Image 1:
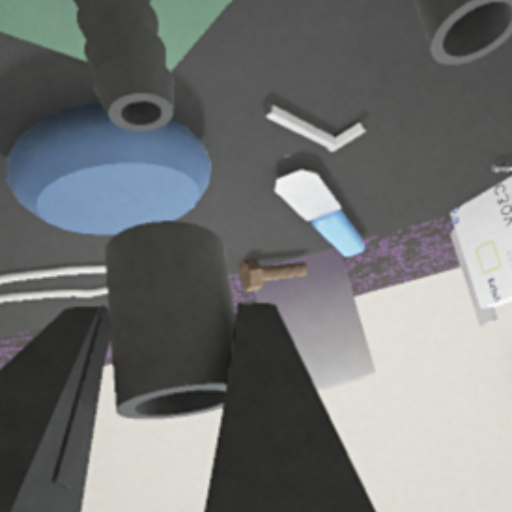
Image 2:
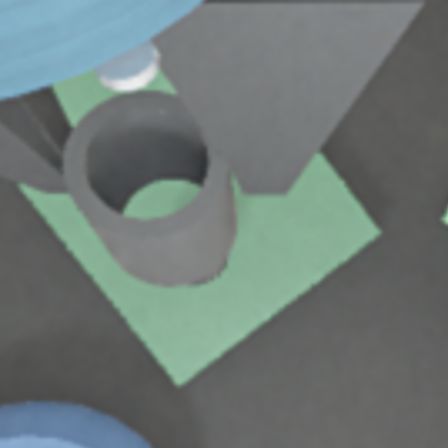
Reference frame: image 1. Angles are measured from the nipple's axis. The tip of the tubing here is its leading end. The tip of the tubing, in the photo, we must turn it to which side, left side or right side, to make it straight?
left
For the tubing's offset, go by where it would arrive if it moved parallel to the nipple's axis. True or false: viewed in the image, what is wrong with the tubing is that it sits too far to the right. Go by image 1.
False
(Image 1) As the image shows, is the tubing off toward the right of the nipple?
No
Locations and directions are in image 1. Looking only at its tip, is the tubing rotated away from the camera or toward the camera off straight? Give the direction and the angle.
Away from the camera, 10°
